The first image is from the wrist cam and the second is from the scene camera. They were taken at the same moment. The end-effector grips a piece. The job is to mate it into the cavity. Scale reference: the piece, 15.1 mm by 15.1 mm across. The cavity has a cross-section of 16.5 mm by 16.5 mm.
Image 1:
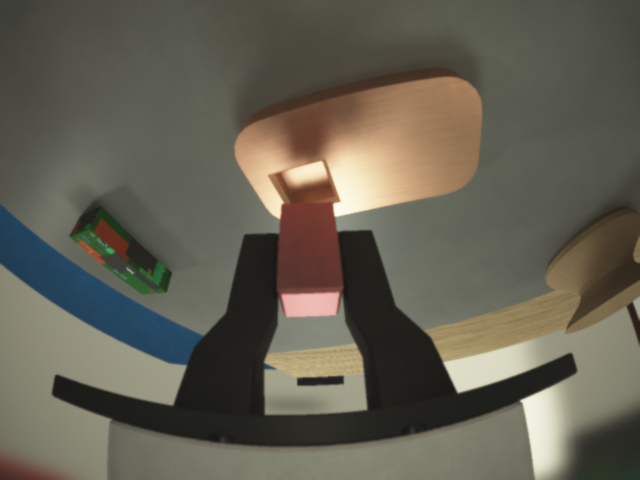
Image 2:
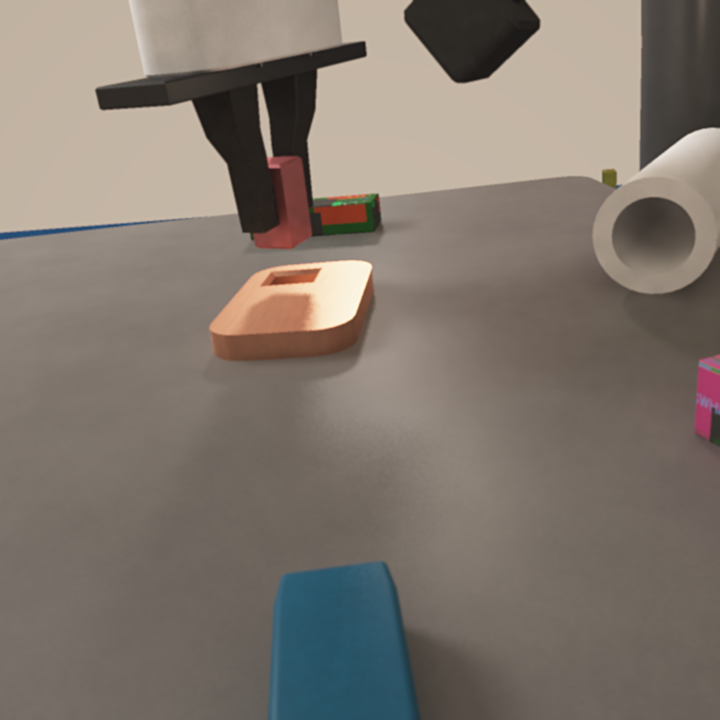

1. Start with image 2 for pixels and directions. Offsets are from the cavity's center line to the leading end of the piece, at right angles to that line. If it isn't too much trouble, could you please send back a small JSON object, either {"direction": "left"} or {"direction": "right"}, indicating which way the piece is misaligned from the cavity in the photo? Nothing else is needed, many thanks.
{"direction": "left"}
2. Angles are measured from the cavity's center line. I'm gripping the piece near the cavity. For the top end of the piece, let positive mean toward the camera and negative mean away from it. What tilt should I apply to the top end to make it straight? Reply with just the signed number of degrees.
-3
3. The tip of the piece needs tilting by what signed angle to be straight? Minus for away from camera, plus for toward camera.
+3°
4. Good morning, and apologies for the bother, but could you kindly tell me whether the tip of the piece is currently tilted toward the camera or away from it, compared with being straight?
Away
